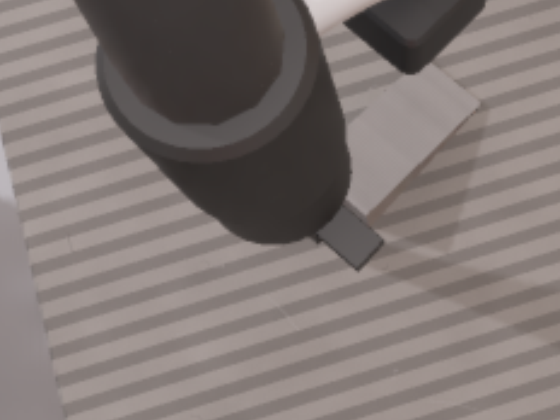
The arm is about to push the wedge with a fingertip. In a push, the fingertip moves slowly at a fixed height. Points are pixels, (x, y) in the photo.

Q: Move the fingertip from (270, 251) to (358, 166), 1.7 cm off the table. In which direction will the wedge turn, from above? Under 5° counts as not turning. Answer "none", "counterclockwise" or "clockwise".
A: none
